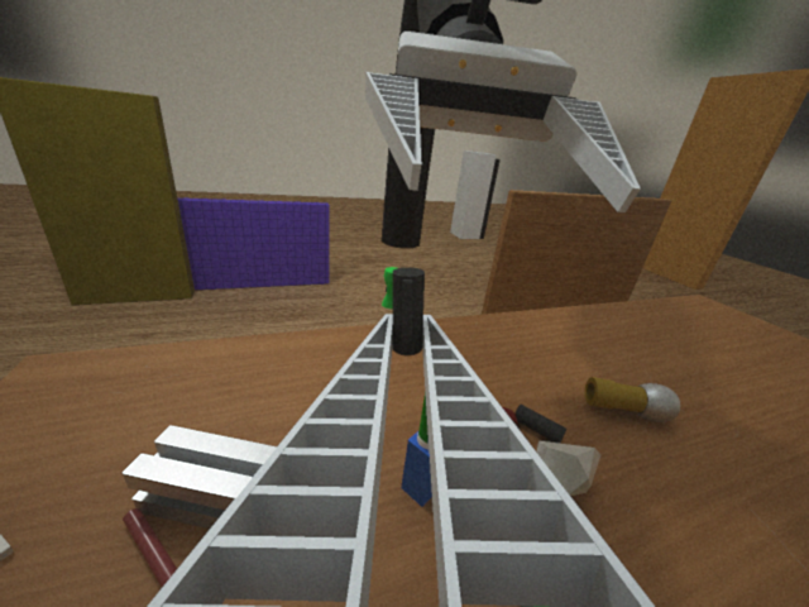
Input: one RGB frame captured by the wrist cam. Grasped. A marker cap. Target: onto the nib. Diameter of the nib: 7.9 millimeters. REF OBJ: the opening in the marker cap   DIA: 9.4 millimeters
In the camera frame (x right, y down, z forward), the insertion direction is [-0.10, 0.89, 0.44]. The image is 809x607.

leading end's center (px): [407, 348]
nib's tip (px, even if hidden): [447, 341]
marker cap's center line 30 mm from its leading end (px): [408, 281]
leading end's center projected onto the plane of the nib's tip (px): [407, 350]
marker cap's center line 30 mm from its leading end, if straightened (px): [415, 284]
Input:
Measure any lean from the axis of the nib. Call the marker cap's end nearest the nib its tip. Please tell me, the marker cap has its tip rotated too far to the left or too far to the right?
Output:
Too far to the right.
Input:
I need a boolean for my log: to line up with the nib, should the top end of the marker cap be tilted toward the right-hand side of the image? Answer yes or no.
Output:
yes
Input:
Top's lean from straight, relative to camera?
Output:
4° away from the camera.
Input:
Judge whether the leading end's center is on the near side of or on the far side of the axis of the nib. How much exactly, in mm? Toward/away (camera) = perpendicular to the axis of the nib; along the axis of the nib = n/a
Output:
near side, 12.5 mm
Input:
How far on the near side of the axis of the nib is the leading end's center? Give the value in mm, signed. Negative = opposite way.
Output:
12.5
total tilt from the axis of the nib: 7 deg
